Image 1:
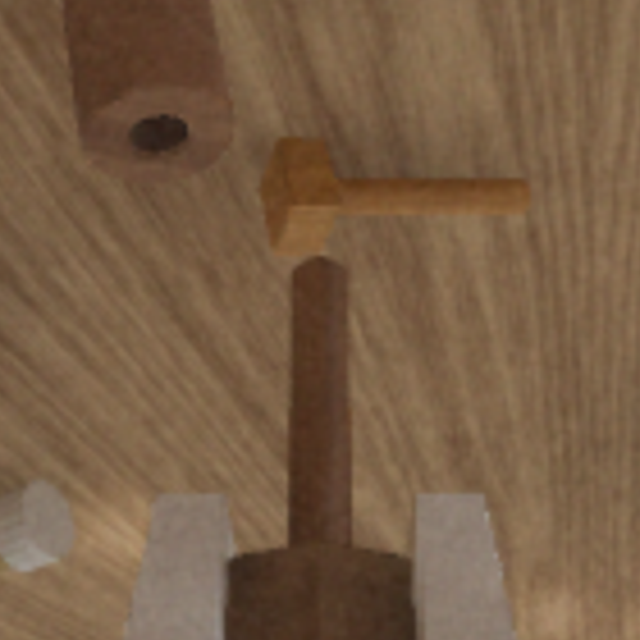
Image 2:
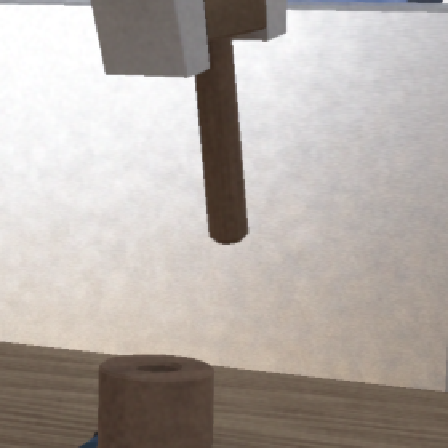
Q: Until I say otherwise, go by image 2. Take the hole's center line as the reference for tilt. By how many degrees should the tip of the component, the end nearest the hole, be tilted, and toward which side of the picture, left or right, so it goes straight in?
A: 7° to the left
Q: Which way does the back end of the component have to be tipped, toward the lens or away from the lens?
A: Away from the lens
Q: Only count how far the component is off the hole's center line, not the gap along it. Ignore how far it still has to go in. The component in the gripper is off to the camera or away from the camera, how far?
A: Away from the camera, 9.6 mm.
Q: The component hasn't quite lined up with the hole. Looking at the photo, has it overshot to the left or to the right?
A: It has overshot to the right.
